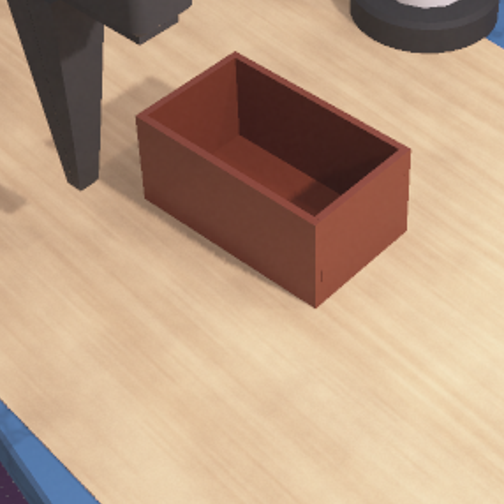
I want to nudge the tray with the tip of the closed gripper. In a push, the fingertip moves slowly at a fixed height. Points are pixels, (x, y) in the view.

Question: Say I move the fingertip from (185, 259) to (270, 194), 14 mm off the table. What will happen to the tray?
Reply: It slides along with almost no turn.
